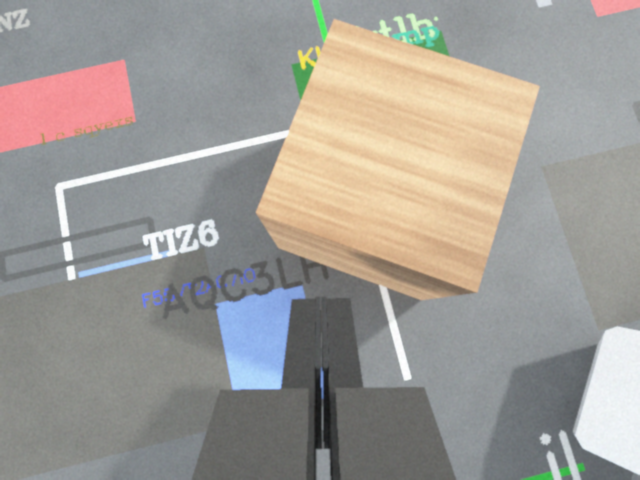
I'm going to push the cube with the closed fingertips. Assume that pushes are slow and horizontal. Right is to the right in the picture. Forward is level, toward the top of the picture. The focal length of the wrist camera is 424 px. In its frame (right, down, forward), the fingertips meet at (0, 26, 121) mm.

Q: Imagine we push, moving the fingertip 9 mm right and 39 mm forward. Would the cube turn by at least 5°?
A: Yes

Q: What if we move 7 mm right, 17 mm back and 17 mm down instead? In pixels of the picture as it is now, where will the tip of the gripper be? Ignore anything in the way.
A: (342, 384)

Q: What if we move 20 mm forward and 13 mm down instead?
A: (321, 266)

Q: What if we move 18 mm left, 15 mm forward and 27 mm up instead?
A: (244, 271)

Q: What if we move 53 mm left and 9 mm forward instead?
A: (138, 299)
